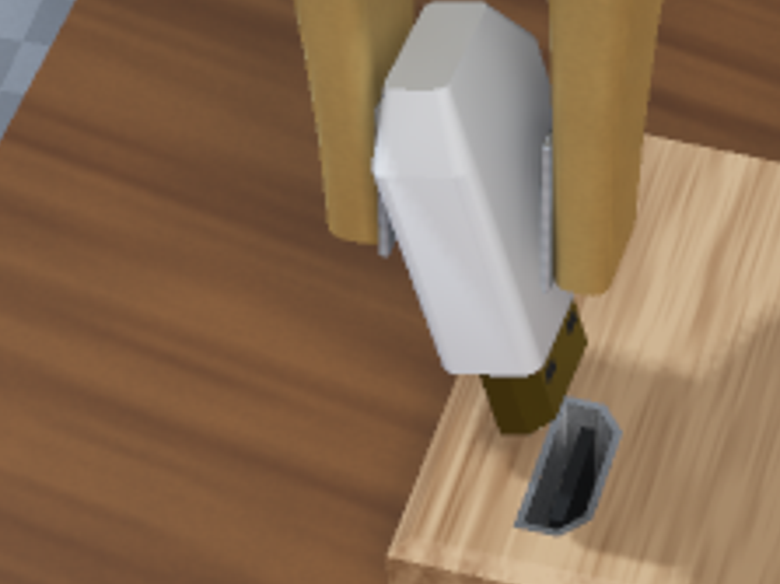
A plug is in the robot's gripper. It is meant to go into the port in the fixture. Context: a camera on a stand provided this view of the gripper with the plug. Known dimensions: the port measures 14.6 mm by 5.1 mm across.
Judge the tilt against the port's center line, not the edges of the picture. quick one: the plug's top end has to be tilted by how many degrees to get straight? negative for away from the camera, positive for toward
+8°
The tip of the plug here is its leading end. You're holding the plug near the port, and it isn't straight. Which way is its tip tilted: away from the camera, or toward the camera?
toward
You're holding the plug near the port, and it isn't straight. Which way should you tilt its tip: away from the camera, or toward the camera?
away
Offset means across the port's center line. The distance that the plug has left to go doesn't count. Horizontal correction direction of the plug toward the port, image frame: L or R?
R
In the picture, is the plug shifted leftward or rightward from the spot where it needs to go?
It's shifted leftward.
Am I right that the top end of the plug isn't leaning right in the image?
Yes
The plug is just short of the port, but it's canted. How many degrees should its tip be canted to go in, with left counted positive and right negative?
+15°
